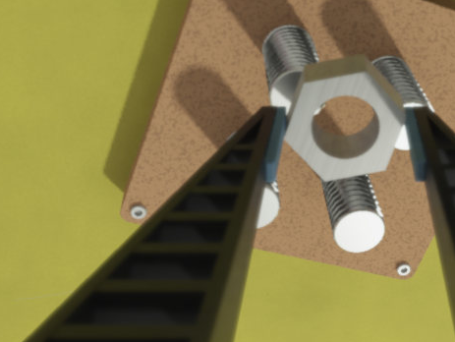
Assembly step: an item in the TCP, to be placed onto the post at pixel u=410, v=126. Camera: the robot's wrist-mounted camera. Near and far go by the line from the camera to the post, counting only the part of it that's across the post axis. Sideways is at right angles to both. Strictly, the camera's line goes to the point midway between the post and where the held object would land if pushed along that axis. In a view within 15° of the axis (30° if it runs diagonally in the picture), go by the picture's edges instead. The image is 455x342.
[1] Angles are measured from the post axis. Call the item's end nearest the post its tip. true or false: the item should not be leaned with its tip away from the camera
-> true

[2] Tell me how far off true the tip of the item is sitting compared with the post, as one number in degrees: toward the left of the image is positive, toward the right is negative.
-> -4°

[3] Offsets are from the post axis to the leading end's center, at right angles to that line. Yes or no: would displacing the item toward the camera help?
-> No

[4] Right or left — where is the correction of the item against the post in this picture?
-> Right

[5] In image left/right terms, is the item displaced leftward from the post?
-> Yes
